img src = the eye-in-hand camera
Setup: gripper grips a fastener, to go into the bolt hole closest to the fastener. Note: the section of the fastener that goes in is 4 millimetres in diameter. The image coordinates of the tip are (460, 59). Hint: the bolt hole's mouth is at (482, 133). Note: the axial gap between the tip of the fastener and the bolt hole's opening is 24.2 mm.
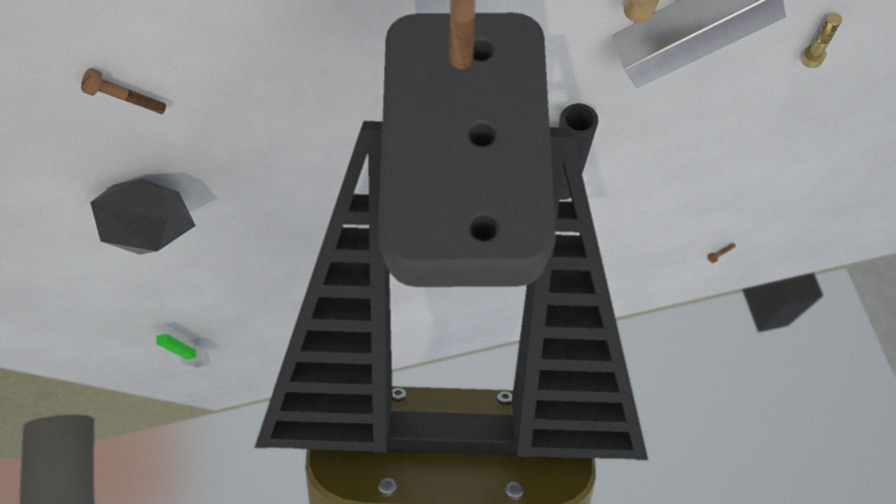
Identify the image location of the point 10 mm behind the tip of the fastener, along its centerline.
(462, 21)
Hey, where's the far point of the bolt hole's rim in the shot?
(482, 122)
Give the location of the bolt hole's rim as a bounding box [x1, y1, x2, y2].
[468, 122, 495, 145]
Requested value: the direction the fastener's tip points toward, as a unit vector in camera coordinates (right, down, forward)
[0.00, 0.31, 0.95]
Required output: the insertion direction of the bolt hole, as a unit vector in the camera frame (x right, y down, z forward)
[0.02, 0.31, 0.95]
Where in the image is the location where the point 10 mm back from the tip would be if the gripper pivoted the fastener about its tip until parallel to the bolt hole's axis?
(461, 21)
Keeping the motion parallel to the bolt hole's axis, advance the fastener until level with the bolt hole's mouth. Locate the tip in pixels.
(460, 128)
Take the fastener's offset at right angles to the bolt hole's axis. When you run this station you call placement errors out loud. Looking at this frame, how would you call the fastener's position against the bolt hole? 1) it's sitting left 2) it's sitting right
1
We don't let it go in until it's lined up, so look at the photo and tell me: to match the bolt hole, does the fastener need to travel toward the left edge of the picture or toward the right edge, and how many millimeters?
Toward the right edge, 5 mm
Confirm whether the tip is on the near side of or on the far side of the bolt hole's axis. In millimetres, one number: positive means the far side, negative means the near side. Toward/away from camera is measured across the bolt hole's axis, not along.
1
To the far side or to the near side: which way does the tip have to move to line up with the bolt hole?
Near side
